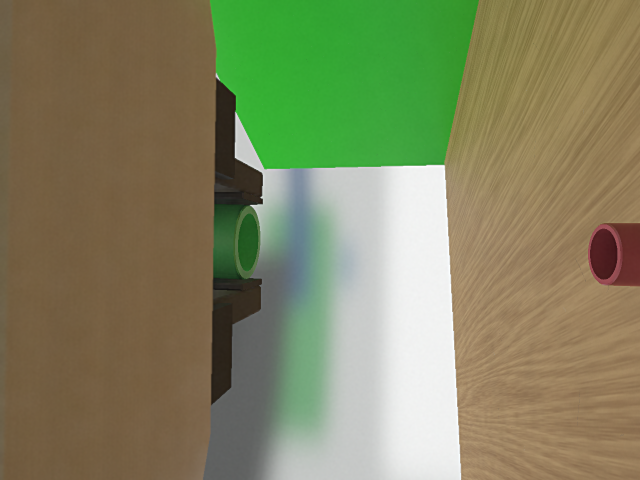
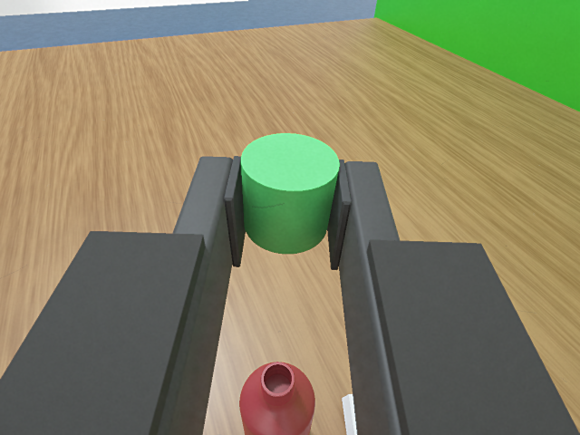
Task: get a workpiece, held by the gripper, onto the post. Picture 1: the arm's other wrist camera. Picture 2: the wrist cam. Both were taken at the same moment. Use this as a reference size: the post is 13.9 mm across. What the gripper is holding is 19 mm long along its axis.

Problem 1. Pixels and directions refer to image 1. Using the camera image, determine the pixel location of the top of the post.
(602, 254)
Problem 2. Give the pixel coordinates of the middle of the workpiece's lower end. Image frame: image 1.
(248, 242)
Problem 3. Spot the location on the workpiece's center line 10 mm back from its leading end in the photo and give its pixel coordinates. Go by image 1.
(214, 240)
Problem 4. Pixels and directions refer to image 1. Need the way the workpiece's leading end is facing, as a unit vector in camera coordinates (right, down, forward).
[0.99, 0.04, -0.17]
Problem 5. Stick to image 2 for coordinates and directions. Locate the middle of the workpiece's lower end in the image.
(285, 222)
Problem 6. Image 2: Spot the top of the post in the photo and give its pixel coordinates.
(277, 378)
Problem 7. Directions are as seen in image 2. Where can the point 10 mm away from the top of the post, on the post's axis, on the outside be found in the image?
(277, 367)
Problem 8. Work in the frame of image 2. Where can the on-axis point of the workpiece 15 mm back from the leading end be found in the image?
(289, 173)
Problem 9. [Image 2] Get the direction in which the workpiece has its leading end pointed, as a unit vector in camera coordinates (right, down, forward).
[-0.06, 0.71, 0.70]
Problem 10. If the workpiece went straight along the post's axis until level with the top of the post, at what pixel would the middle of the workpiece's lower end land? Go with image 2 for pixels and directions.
(281, 370)
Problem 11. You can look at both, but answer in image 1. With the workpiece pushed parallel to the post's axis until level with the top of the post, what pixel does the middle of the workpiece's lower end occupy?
(595, 247)
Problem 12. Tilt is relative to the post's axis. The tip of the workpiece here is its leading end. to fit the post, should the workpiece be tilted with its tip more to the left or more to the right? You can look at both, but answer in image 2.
right
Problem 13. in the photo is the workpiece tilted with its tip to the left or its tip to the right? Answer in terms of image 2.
left
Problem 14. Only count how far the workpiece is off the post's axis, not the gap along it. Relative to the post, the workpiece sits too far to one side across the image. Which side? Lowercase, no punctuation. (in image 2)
right
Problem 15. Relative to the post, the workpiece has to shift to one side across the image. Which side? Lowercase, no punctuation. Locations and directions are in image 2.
left
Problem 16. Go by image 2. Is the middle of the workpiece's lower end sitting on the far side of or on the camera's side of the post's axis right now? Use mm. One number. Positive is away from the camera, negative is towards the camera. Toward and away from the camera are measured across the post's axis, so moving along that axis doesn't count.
3.2
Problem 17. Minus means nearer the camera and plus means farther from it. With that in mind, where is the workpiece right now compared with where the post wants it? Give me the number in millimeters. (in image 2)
+3.2 mm
